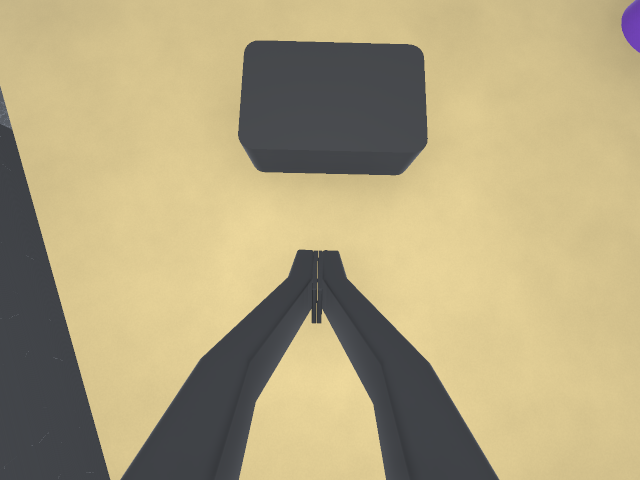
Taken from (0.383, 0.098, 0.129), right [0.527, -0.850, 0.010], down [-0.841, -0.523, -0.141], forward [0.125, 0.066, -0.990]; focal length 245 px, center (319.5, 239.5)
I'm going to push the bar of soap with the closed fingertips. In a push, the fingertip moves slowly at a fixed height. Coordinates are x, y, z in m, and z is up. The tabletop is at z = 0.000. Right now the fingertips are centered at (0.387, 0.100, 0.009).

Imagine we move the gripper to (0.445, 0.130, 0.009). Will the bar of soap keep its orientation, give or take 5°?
Yes.

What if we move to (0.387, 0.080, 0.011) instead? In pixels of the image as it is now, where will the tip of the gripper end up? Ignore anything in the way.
(354, 288)
